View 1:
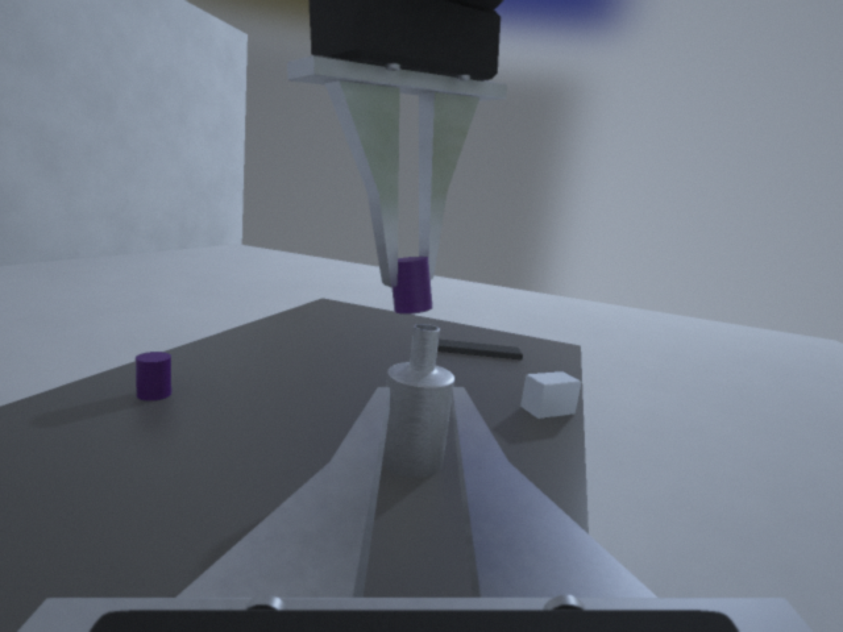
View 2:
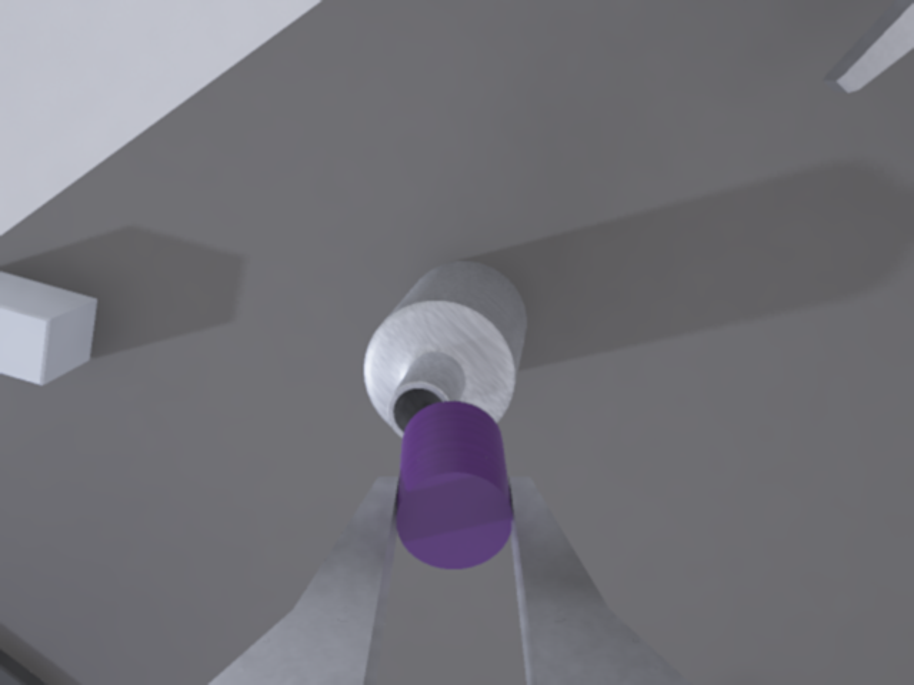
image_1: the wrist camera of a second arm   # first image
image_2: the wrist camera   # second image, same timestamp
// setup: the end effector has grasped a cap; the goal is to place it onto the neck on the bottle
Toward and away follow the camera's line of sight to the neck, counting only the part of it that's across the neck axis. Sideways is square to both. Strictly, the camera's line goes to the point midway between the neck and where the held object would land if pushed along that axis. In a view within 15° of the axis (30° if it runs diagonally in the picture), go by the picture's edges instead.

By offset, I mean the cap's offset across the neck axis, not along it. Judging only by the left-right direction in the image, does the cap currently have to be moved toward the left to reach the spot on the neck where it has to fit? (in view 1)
No
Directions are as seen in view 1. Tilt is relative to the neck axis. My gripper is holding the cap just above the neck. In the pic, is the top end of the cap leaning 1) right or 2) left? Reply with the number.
2
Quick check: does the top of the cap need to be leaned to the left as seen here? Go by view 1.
No.
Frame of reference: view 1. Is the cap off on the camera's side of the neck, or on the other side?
the camera's side
